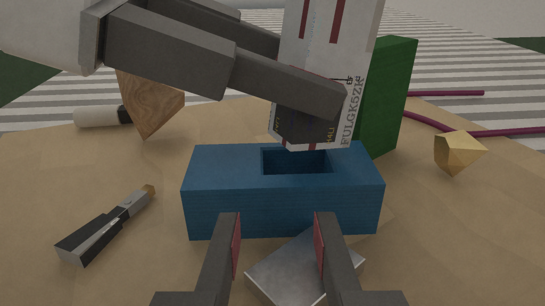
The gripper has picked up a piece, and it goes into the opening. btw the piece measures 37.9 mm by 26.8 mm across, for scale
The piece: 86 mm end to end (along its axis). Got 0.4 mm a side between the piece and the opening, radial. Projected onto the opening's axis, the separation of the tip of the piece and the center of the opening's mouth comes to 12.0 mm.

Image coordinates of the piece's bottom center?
[307, 140]
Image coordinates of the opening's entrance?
[296, 159]
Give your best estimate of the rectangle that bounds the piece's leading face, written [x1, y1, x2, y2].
[267, 130, 349, 152]
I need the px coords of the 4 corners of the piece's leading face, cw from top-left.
[267, 132], [321, 130], [349, 147], [290, 152]
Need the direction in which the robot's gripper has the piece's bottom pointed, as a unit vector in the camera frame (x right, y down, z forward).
[-0.13, 0.91, 0.39]
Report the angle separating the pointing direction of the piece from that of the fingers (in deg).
78 deg
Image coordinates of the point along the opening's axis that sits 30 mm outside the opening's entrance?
[298, 111]
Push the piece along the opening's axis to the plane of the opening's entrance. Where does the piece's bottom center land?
[306, 158]
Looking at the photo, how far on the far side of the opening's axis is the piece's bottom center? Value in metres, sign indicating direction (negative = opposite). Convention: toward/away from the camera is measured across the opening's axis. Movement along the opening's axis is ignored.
+0.001
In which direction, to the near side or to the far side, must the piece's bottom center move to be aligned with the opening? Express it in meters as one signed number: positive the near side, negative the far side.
+0.001
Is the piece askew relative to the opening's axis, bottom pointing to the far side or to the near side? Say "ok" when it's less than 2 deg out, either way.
Near side
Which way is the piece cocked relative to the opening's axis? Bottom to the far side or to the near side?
Near side
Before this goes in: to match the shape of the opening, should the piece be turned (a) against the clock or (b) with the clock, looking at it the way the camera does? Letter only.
b
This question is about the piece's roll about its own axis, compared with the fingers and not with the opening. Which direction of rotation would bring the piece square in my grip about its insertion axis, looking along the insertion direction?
Clockwise
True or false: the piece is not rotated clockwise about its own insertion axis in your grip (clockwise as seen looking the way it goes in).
True
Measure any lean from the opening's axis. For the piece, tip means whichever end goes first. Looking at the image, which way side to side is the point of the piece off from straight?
Left
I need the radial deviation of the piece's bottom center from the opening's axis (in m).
0.006 m
